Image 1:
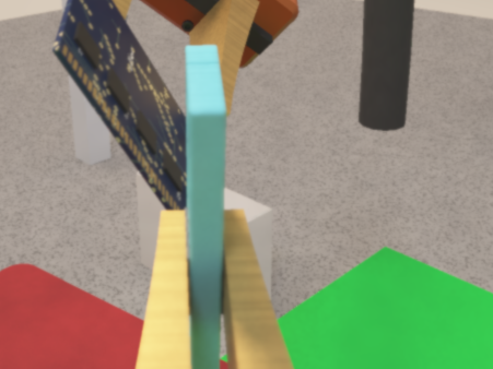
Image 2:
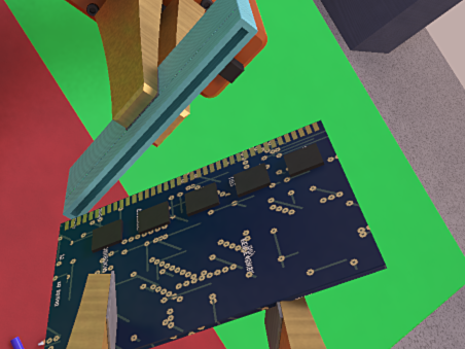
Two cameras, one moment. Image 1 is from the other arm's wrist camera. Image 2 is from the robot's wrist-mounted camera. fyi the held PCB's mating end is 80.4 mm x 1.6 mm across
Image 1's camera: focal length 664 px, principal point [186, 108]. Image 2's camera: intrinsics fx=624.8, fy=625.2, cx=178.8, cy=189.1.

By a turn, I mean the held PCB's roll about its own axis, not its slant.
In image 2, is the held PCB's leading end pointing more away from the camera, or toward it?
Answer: away
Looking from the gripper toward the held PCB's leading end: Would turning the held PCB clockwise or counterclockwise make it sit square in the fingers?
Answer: clockwise
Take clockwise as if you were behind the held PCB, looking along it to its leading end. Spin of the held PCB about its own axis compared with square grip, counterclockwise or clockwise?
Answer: counterclockwise
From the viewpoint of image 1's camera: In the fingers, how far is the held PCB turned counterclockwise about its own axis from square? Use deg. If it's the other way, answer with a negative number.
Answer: -25
